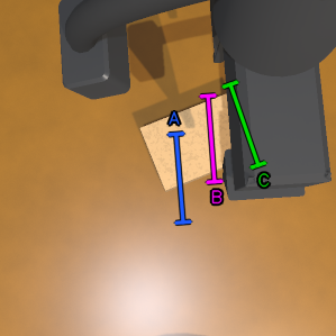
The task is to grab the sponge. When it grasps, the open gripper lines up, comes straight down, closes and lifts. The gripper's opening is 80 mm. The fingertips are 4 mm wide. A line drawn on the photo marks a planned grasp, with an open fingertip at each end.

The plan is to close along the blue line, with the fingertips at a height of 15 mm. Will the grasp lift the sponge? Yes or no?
No
